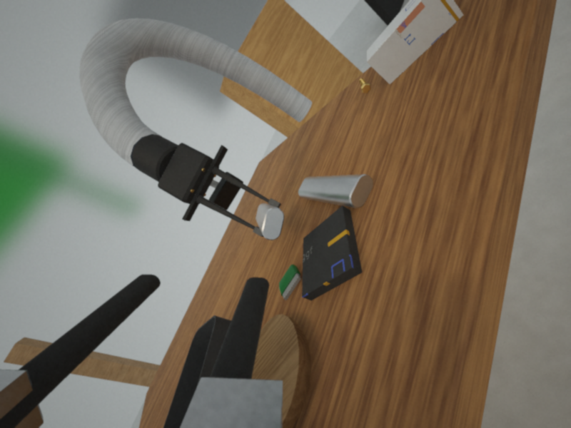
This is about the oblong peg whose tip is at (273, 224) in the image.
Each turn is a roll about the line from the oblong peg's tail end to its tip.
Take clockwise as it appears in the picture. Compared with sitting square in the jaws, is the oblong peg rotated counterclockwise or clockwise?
Counterclockwise
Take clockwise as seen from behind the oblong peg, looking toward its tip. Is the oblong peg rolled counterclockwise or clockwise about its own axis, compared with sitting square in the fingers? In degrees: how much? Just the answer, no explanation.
15 deg clockwise
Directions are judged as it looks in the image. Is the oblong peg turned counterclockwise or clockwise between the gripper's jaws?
Counterclockwise
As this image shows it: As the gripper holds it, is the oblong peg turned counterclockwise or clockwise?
Counterclockwise
